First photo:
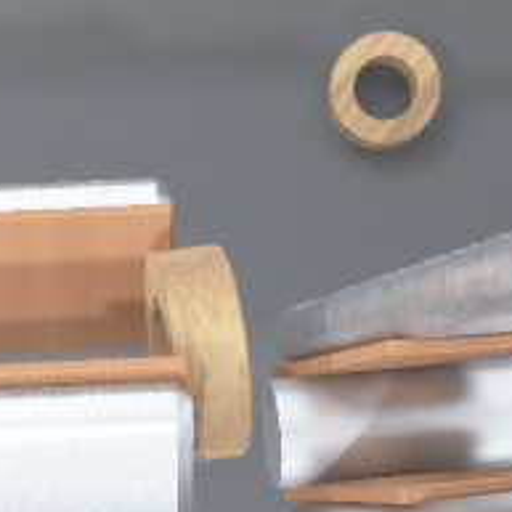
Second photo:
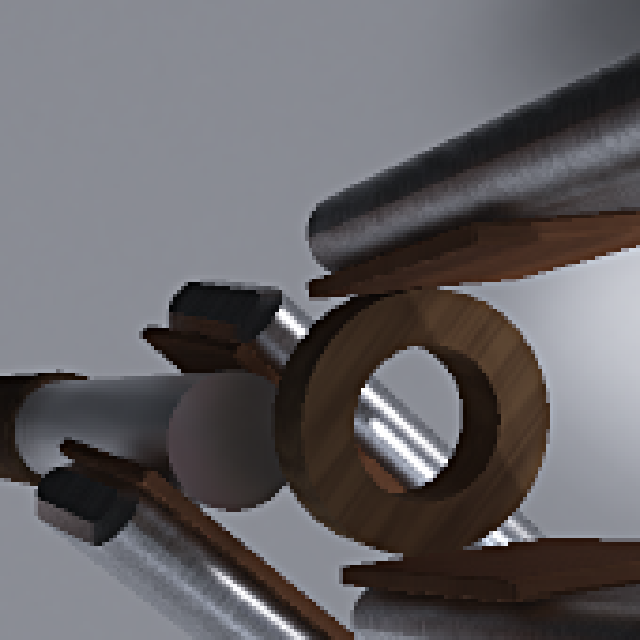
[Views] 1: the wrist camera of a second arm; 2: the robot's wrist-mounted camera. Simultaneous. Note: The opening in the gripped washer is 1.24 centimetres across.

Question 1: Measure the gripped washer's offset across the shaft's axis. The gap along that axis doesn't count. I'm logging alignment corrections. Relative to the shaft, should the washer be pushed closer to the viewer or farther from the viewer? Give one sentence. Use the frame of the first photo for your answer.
It should be pushed farther from the viewer.

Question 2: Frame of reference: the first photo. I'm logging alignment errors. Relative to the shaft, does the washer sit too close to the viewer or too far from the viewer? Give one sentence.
It sits too close to the viewer.

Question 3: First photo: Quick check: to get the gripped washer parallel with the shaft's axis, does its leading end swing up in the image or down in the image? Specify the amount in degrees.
2.5° down

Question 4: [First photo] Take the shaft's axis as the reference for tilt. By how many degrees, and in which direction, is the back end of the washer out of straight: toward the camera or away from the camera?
2.3°, toward the camera

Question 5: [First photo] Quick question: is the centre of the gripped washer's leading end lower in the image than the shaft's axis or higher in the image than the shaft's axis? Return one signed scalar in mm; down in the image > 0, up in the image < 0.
-9
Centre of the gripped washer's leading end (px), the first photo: (228,350)
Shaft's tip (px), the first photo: (271,433)
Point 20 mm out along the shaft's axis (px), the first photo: (85,450)
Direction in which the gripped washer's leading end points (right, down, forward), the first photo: [0.99, -0.14, 0.08]
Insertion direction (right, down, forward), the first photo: [0.99, -0.09, 0.04]
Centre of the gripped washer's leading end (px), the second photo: (392,418)
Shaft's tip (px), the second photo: (234,441)
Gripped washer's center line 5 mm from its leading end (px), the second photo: (418,422)
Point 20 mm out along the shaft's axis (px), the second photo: (324,446)
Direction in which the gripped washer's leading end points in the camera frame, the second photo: [-0.26, -0.13, 0.96]
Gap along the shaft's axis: 5 mm
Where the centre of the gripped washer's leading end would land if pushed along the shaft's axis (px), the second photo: (368,418)
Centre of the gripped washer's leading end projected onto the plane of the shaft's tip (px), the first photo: (277,346)
